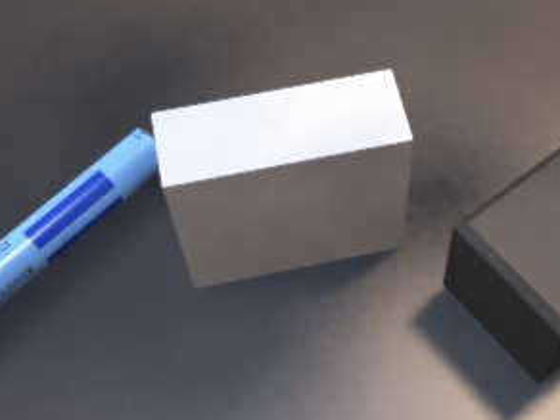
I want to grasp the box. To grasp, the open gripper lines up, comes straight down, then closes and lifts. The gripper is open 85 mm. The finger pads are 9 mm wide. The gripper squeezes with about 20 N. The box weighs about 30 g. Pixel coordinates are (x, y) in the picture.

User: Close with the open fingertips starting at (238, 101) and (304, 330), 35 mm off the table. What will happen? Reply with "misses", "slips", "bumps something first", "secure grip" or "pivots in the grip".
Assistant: secure grip
